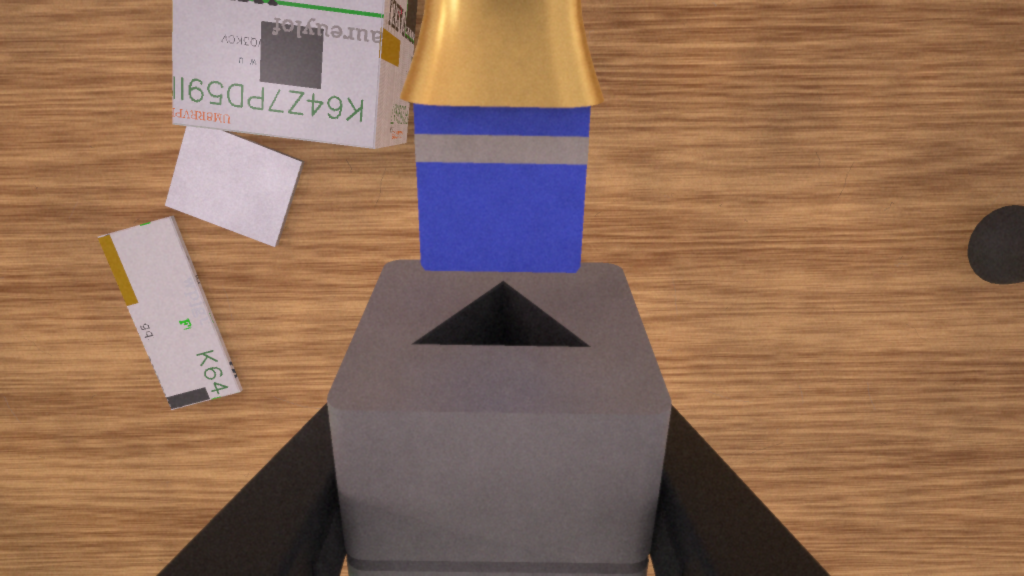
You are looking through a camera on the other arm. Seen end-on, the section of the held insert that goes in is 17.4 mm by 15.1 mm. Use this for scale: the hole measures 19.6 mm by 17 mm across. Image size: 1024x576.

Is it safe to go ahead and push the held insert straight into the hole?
Yes. It's lined up and straight, so slide it straight in.
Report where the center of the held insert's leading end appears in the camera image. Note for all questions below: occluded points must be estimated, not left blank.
[501, 255]
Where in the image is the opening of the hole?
[502, 321]
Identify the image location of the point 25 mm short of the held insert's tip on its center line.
[503, 24]
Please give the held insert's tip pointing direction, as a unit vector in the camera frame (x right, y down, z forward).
[-0.02, 0.90, 0.43]
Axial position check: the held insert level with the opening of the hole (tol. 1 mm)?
No
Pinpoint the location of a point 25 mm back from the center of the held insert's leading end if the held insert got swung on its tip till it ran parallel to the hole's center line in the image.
[504, 24]
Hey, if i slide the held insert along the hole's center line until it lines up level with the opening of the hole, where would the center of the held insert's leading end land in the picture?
[500, 320]
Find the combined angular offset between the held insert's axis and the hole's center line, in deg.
0 degrees
